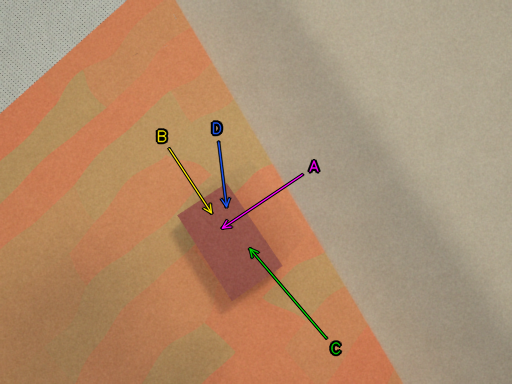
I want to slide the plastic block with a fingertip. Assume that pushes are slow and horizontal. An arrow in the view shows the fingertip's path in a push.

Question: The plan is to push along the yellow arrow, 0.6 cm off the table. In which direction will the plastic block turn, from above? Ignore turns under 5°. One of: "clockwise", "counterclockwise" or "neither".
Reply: neither
